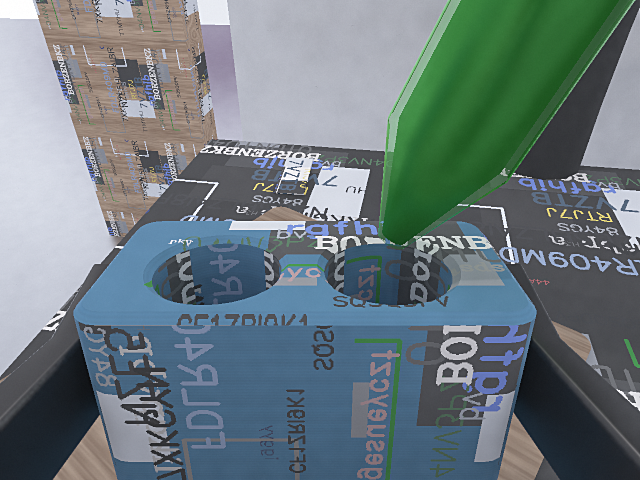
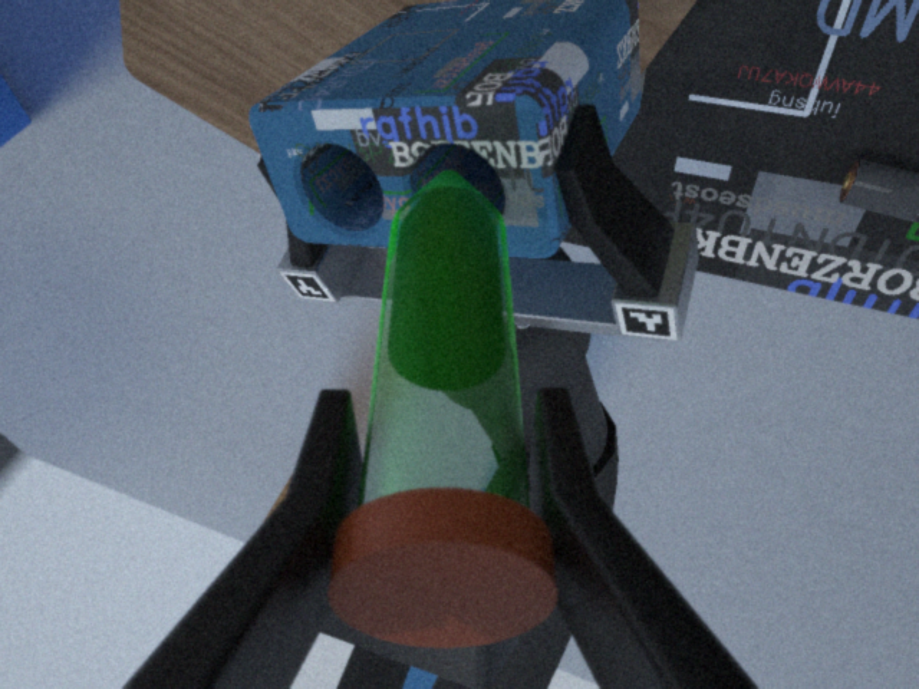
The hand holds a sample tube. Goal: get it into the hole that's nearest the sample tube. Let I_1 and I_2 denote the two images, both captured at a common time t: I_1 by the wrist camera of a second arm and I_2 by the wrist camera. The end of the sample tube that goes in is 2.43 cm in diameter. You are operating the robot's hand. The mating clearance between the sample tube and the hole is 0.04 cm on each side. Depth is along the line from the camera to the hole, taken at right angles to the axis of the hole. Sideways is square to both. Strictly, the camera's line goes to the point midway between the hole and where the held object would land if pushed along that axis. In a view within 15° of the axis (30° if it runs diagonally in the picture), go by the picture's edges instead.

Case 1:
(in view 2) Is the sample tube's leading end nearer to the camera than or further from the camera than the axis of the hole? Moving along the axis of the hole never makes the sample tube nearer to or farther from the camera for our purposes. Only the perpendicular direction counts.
Nearer

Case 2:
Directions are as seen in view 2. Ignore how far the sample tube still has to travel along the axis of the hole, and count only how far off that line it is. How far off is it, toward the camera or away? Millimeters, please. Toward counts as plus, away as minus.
+4.3 mm

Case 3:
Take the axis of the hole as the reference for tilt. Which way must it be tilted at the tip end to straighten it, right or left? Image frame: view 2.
right

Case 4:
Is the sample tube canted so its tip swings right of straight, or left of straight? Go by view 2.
Left
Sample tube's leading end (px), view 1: (391, 239)
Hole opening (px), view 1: (387, 265)
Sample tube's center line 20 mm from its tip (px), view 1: (442, 155)
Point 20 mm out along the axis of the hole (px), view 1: (394, 167)
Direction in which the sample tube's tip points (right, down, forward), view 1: [-0.39, 0.77, 0.50]
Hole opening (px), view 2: (454, 195)
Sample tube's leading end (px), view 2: (449, 181)
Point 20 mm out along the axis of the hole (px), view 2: (417, 238)
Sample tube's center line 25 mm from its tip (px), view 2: (448, 246)
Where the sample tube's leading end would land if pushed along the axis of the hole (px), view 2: (454, 175)
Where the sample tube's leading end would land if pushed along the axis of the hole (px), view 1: (390, 253)
